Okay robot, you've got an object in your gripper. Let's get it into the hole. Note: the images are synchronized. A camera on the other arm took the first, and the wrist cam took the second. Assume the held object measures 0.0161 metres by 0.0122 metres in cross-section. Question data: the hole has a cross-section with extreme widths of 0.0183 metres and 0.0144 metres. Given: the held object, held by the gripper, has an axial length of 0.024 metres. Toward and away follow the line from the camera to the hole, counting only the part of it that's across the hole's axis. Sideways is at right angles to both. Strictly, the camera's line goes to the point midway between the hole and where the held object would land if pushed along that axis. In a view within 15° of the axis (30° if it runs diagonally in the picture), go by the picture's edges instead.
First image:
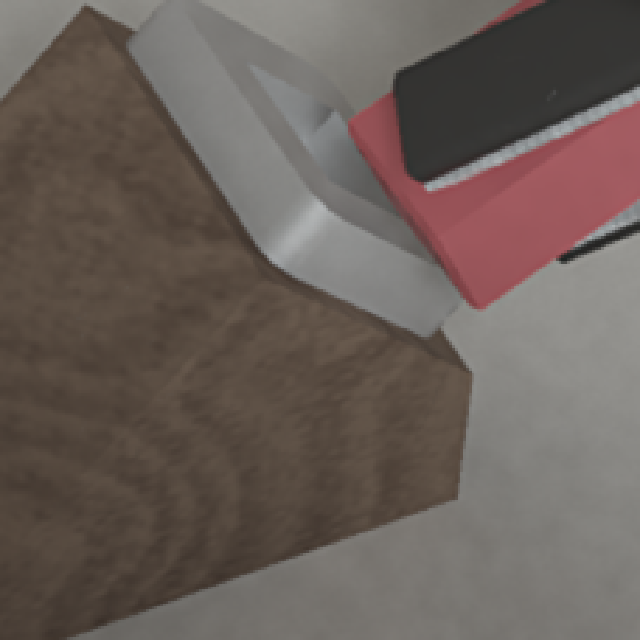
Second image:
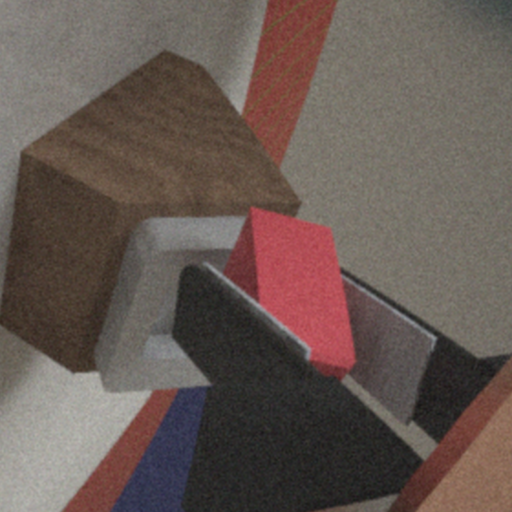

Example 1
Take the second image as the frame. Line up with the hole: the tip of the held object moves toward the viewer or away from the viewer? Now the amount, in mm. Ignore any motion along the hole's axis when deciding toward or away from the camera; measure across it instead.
10.5 mm away
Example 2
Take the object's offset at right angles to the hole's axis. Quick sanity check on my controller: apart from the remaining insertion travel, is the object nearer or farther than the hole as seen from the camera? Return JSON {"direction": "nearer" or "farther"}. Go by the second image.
{"direction": "nearer"}
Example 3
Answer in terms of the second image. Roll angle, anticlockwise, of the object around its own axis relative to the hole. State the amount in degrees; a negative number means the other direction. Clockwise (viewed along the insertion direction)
0
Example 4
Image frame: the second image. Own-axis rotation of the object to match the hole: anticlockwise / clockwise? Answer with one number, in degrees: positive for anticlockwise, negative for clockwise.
0
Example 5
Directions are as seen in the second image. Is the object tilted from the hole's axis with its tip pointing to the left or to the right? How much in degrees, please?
17 degrees right
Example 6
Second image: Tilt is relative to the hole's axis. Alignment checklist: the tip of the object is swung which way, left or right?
right
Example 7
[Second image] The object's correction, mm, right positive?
-15.0 mm
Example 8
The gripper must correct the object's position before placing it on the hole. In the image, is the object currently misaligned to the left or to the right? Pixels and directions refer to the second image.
To the right
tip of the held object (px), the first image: (408, 219)
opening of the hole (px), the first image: (333, 144)
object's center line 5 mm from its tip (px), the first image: (455, 186)
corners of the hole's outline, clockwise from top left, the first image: (244, 60), (335, 110), (423, 230), (330, 182)
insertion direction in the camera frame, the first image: [-0.65, 0.73, 0.19]
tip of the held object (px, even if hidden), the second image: (271, 257)
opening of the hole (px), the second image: (194, 322)
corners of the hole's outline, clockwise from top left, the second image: (169, 283), (251, 280), (215, 354), (139, 360)
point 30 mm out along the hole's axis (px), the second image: (255, 490)
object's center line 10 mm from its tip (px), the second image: (276, 308)
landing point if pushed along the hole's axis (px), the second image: (261, 240)
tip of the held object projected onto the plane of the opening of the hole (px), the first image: (382, 246)
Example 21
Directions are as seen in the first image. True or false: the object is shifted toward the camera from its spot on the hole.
True
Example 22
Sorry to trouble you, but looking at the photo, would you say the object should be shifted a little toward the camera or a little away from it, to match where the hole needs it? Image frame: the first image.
away
